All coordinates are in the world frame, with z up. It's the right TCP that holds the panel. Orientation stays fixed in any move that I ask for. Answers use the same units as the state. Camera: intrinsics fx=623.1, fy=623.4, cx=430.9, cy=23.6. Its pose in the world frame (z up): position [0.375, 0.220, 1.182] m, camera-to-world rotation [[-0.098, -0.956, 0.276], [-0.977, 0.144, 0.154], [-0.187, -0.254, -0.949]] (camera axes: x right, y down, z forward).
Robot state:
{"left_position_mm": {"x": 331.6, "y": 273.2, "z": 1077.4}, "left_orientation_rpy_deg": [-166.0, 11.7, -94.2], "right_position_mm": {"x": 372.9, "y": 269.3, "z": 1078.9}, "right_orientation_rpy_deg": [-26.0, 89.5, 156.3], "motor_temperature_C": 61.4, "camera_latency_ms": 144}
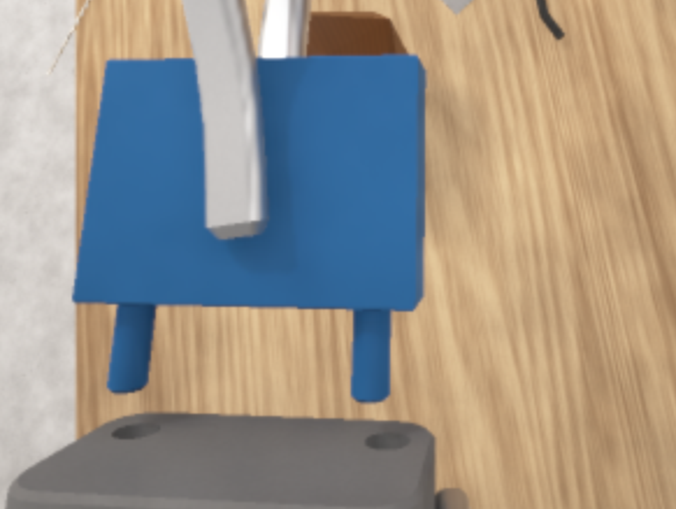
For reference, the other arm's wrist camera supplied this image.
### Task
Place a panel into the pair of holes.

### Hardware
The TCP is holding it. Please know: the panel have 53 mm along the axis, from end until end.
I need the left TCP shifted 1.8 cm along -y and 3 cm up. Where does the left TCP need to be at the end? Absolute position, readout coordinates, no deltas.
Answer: {"x": 331.6, "y": 255.2, "z": 1107.4}
